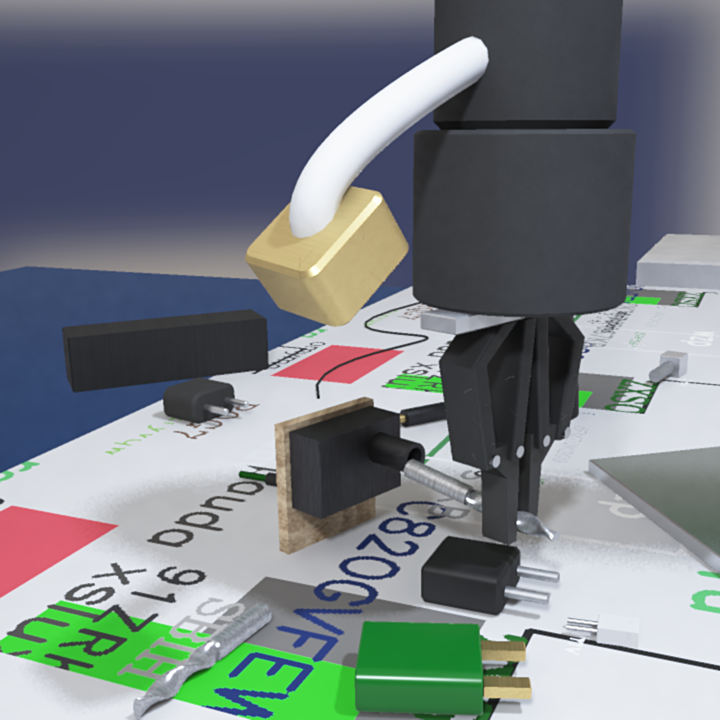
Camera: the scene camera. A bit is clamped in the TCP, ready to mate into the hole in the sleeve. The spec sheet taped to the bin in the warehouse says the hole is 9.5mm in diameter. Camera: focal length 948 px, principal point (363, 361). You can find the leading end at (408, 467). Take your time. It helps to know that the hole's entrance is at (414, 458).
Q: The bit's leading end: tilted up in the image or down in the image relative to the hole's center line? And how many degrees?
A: 7 deg up
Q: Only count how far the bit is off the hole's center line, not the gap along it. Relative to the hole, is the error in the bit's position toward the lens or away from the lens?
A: Toward the lens
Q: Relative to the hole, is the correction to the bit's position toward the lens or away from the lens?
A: Away from the lens
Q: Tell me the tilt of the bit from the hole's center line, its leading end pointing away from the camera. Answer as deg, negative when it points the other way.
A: -10
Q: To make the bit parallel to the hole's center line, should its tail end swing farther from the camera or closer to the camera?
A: closer
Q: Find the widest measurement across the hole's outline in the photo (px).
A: 22
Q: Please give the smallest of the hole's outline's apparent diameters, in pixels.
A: 13
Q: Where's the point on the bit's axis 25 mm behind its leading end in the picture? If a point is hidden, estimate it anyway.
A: (456, 490)
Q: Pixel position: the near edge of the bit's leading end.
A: (404, 466)
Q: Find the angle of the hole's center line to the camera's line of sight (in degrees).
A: 52
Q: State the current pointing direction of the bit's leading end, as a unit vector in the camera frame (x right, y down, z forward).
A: [-0.78, -0.31, 0.54]
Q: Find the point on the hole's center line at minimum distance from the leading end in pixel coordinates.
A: (420, 460)
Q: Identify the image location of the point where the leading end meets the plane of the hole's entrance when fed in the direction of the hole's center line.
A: (402, 465)
